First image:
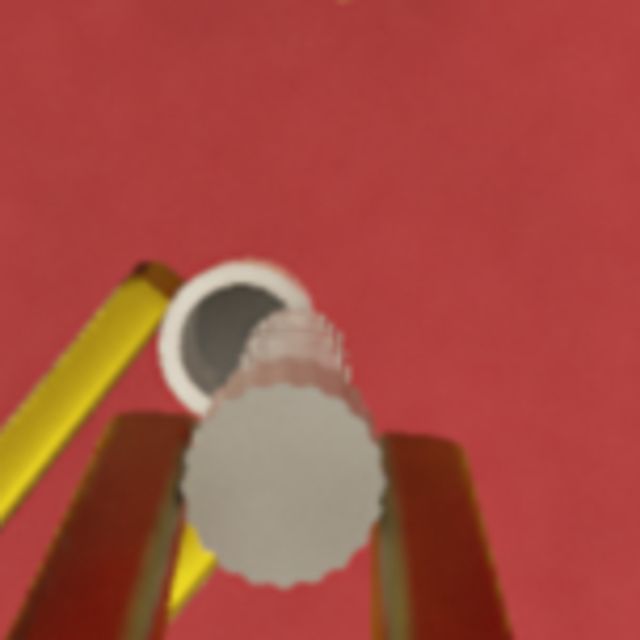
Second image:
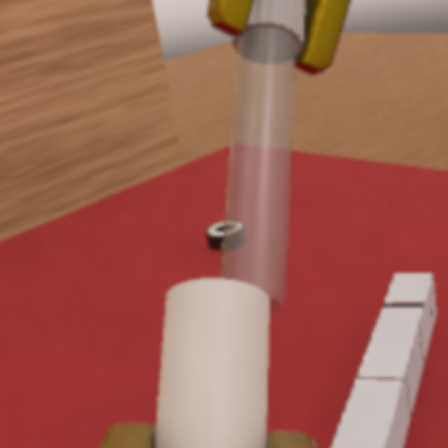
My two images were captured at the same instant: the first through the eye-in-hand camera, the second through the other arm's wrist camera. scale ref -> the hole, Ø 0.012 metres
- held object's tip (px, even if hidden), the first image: (295, 359)
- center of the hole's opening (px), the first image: (239, 344)
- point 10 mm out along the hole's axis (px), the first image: (236, 351)
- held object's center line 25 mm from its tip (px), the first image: (292, 397)
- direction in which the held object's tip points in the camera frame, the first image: [-0.06, 0.05, 1.00]
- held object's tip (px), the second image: (251, 304)
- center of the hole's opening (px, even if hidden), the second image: (218, 299)
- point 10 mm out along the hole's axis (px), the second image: (221, 239)
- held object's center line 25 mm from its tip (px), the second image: (260, 160)
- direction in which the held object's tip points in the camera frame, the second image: [-0.05, 0.91, -0.41]
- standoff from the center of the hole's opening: 0.3 mm
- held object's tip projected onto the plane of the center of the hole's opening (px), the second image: (251, 306)
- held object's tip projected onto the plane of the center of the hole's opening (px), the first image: (295, 359)
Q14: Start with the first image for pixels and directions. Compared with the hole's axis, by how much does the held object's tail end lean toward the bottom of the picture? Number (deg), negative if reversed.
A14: 2.9
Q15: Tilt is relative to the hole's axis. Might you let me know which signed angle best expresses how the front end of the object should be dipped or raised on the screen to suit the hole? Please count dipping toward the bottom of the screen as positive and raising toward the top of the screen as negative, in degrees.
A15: +2.9°
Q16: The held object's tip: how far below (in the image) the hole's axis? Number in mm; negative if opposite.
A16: 1.4
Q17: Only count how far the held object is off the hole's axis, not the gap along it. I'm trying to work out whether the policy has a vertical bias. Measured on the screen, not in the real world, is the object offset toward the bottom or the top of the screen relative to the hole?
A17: Bottom
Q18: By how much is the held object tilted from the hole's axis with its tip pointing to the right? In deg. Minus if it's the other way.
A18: 0.6
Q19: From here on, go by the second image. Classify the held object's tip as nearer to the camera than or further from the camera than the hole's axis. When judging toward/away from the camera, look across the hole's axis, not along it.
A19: further
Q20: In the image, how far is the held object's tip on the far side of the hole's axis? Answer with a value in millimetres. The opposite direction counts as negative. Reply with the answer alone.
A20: 2.4
